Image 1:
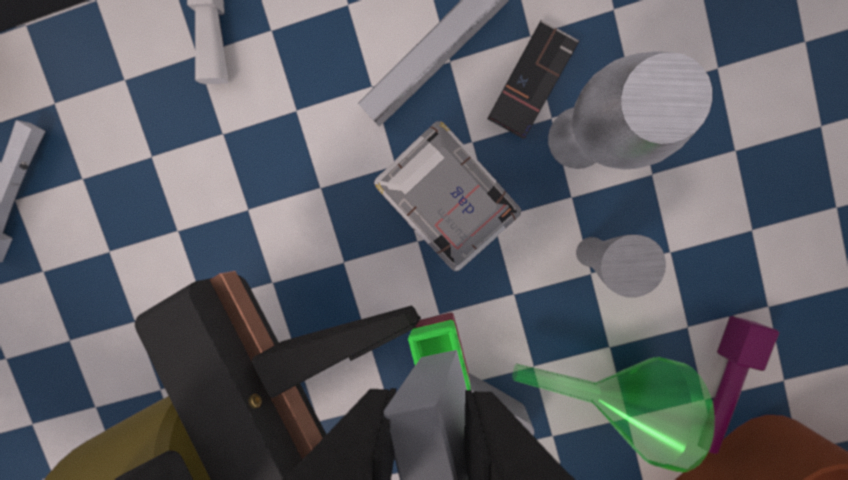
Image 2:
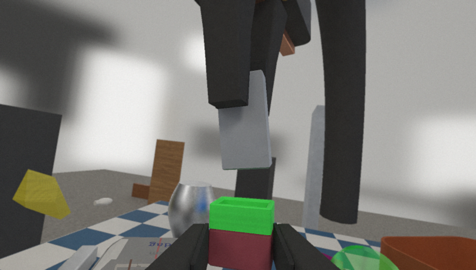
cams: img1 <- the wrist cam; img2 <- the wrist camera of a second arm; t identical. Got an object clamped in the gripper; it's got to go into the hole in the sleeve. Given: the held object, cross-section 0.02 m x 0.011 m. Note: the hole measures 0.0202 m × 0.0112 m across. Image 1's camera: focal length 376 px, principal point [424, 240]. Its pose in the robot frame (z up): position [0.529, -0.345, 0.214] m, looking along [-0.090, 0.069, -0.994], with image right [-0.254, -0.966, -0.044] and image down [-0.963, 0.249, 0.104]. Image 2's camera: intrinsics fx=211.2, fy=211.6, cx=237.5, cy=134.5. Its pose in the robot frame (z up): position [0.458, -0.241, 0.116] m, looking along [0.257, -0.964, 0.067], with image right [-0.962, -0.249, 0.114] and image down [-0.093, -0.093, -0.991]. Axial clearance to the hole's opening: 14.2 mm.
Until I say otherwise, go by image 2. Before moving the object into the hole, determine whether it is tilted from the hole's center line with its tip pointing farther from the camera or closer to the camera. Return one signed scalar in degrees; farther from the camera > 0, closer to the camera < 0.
4.1
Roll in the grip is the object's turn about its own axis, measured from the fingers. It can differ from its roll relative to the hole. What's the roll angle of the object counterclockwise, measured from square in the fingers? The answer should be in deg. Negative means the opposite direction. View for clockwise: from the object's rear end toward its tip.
15.6
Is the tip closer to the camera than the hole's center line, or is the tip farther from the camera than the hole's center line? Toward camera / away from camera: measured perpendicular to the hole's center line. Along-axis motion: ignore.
farther
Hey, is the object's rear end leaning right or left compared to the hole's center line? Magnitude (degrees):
5.5 deg left
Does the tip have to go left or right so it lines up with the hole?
left
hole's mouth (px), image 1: [439, 367]
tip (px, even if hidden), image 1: [447, 387]
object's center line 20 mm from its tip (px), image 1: [437, 415]
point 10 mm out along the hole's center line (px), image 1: [438, 379]
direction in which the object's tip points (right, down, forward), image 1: [0.18, 0.04, 0.98]
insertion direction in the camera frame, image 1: [0.07, -0.01, 1.00]
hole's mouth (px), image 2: [243, 201]
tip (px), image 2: [248, 167]
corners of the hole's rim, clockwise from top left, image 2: [216, 202], [224, 197], [268, 200], [265, 206]
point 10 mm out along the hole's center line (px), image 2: [243, 177]
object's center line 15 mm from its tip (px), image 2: [245, 133]
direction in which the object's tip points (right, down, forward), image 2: [0.08, 1.00, -0.02]
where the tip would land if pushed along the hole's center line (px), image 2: [247, 200]
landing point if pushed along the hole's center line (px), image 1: [447, 369]
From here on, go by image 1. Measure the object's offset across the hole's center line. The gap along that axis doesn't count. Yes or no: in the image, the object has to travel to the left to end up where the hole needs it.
Yes
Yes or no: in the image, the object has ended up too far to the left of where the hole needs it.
No
